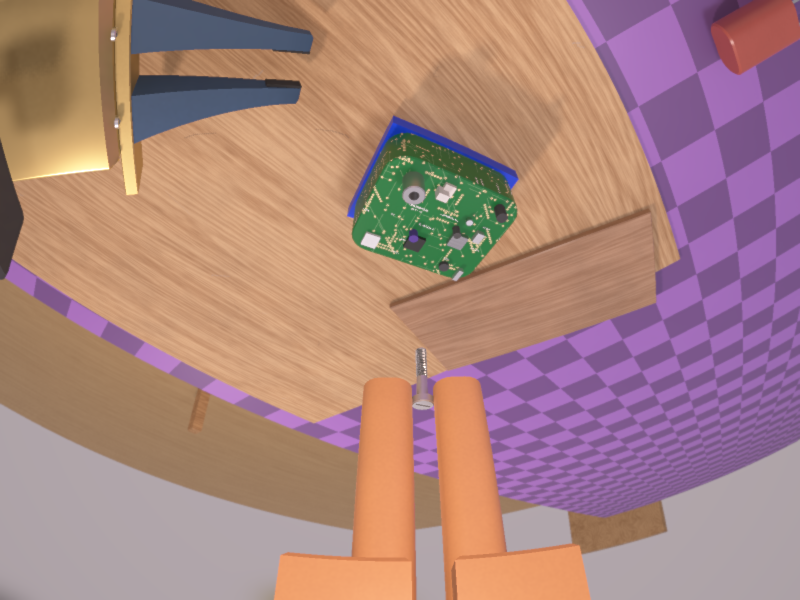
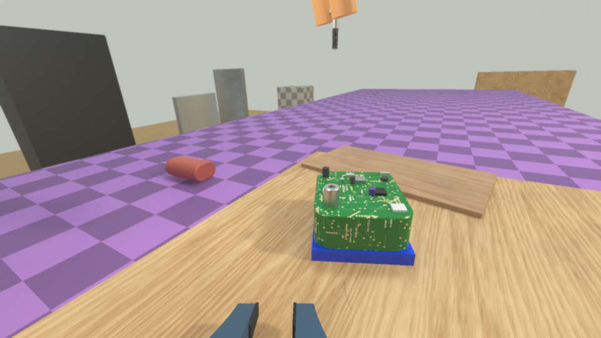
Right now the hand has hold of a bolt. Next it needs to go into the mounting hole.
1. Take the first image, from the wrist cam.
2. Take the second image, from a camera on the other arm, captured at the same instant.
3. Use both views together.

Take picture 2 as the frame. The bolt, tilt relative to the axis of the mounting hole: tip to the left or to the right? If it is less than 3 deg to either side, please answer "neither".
neither
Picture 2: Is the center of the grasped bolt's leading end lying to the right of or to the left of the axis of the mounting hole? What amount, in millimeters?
right, 0.2 mm
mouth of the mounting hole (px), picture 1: [414, 196]
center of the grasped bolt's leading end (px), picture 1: [420, 350]
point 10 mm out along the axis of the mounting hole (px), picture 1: [414, 211]
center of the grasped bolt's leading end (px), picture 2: [334, 49]
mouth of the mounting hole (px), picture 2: [331, 186]
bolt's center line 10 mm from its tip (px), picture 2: [335, 24]
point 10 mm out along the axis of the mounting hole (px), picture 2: [332, 170]
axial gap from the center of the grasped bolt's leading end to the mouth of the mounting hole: 70.6 mm
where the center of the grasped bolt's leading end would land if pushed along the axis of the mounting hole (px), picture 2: [332, 186]
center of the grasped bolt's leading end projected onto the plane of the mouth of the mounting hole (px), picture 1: [414, 196]
